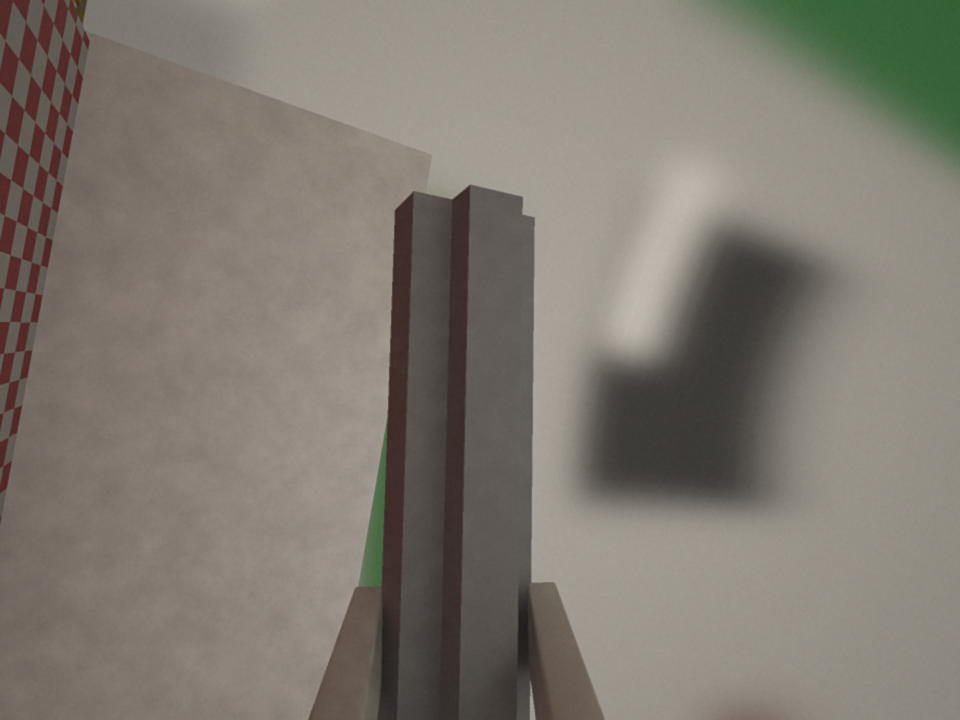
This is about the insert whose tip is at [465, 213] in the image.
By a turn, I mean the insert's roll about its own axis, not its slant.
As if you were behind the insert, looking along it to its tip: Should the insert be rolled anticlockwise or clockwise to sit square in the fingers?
Anticlockwise
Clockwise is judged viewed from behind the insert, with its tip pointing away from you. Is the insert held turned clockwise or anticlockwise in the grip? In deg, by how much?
Clockwise, 25 degrees
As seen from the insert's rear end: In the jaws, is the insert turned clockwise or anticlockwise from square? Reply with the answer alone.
Clockwise
